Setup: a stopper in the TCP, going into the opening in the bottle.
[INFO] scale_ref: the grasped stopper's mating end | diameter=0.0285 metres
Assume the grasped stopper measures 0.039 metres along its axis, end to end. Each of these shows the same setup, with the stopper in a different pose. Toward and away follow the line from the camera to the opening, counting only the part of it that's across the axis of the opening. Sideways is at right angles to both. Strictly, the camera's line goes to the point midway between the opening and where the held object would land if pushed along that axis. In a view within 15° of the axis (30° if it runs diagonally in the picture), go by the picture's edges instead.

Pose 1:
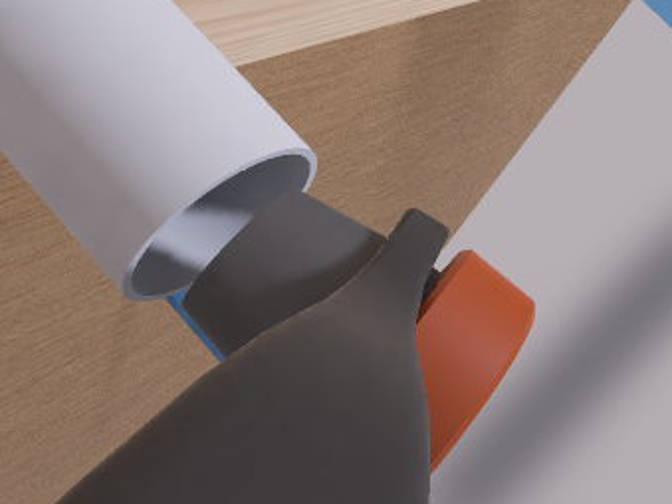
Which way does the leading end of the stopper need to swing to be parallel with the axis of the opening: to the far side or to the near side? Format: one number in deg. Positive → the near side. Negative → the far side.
-10

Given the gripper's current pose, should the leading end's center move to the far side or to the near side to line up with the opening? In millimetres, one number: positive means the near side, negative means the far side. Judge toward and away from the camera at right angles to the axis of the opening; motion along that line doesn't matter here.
-4.1
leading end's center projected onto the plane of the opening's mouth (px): (217,219)

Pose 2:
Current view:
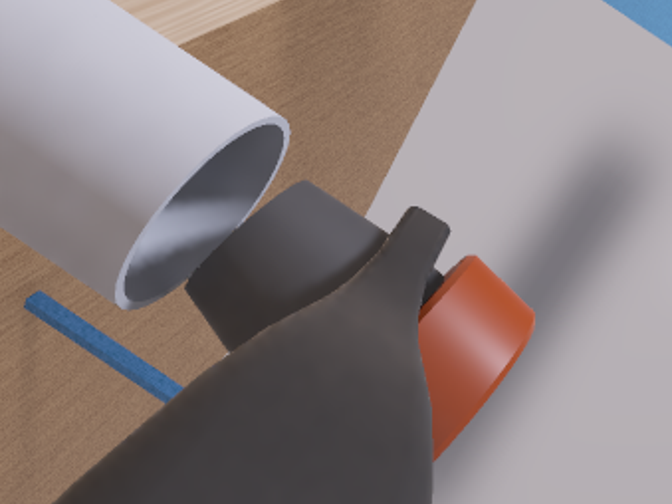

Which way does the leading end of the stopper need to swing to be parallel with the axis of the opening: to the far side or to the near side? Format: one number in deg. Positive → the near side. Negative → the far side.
-6

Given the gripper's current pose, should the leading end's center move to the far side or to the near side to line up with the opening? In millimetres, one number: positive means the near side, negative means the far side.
4.8
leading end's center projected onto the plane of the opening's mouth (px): (221,214)
